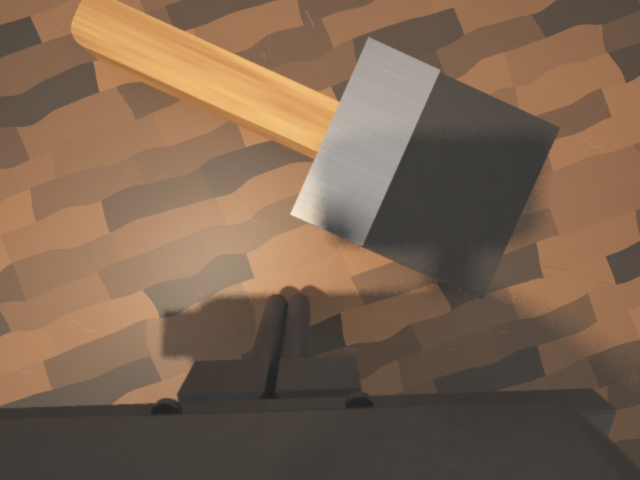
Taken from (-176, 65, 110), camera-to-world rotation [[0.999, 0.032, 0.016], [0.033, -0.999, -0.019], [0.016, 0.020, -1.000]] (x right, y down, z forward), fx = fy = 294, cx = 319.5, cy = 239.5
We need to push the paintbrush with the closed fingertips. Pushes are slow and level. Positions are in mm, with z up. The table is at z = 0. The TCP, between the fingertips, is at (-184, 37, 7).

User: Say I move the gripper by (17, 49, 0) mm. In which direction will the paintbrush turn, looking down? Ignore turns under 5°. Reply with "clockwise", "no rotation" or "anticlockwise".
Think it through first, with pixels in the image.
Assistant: The push goes from (289, 312) to (341, 173).
In the image, it goes mostly up.
The center of mass is at (352, 144).
The push's line passes through the center of mass.
Pushing up, through the center of mass, slides it with almost no turn.
Answer: no rotation

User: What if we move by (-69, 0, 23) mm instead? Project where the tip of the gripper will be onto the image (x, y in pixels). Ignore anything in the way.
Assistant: (26, 327)
